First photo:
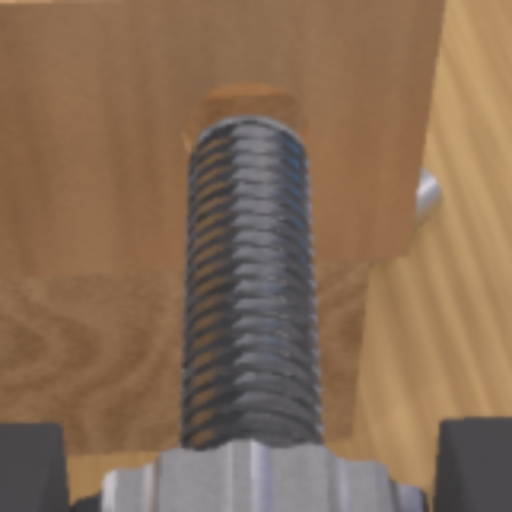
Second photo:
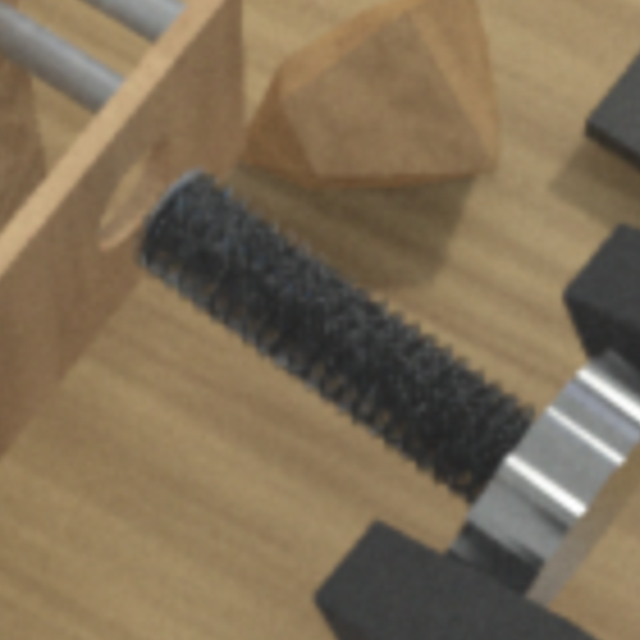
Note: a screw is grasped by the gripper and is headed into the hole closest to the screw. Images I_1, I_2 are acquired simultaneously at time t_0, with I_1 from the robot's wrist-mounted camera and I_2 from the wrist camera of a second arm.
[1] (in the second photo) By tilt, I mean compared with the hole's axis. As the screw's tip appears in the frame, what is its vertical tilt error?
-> Tip tilted up
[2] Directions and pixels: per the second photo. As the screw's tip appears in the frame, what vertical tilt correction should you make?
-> Tip tilted down
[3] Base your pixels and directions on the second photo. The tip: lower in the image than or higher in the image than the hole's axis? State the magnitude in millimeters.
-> 0.0 mm
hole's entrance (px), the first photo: x=245, y=133
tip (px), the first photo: x=248, y=158
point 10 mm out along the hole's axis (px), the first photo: x=252, y=203
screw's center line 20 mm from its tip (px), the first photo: x=250, y=315
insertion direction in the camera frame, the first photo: [-0.06, -0.80, 0.60]
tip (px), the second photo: x=166, y=214
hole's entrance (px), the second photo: x=135, y=195
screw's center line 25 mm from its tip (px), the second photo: x=370, y=362
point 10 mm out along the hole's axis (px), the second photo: x=219, y=248
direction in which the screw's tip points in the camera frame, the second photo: [-0.78, -0.58, 0.22]
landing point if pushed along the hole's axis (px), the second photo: x=135, y=195
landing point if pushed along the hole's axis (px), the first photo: x=245, y=133
